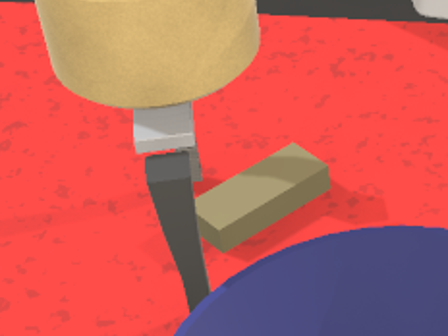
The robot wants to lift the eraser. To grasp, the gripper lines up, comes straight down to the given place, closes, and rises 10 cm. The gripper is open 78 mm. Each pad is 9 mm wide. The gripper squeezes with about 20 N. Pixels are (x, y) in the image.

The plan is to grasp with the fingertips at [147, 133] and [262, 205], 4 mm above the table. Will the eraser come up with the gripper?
No.
